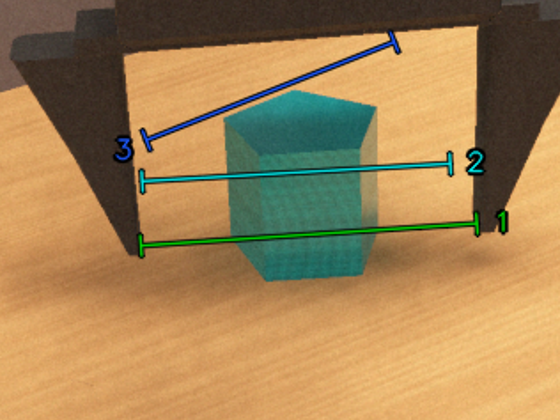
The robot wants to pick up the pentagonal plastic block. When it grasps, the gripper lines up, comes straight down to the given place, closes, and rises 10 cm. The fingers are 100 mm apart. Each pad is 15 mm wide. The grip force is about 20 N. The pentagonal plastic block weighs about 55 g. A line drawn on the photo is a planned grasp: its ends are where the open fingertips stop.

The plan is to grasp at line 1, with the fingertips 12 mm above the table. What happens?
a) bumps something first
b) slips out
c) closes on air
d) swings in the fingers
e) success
e
